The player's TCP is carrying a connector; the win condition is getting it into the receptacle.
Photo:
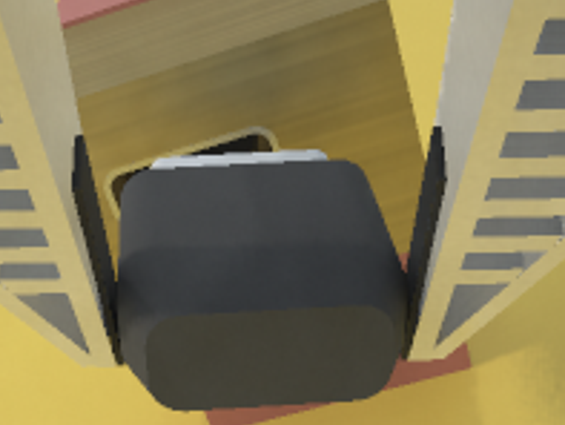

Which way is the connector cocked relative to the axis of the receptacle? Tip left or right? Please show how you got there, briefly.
Tip at (239, 179)
30 mm back along its center line: (265, 327)
If it were straight, that would be at (237, 334)
The difference has a component of 26.5 px right
At about 12.45 px/mm, that's 26.5 / 12.45 = 2.1 mm
Its tail end leans asin(2.1 / 30) = 4° that way, so its tip points left
Answer: left

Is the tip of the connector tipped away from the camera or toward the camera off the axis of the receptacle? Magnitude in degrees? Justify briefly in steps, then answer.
If it were straight, the connector would be seen about 24° from end-on
It's seen about 23° from end-on
Its tail end leans 24 - 23 = 1° toward the camera, so its tip points away from the camera
Answer: 1 deg away

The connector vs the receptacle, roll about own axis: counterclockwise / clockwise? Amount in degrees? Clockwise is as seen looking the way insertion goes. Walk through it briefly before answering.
Across its tip, its midline runs from (151, 183) to (327, 174)
Matched to the receptacle, that would run from (156, 207) to (324, 150)
So it's rolled about 16° clockwise
Answer: 16 deg clockwise

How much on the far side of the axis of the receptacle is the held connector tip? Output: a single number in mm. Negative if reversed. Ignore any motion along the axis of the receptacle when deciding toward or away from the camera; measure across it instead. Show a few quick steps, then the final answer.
Tip at (239, 179), receptacle at (194, 179)
Gap along the axis ≈ 9.2 mm
Pushed straight in, it lands at (240, 143)
Its miss has a component of 38.4 px toward the camera
Scale that way ≈ 8.85 px/mm
Offset = 38.4 / 8.85 = 4.3 mm
Answer: -4.3

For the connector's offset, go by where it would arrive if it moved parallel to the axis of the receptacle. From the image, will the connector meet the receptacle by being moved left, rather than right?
Yes

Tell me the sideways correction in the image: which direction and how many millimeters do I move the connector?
Left, 4.8 mm
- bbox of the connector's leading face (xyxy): [148, 147, 328, 209]
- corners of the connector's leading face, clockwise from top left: (148, 157), (328, 147), (327, 200), (153, 209)
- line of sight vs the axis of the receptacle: 24 deg
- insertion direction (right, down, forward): [0.00, -0.62, 0.78]
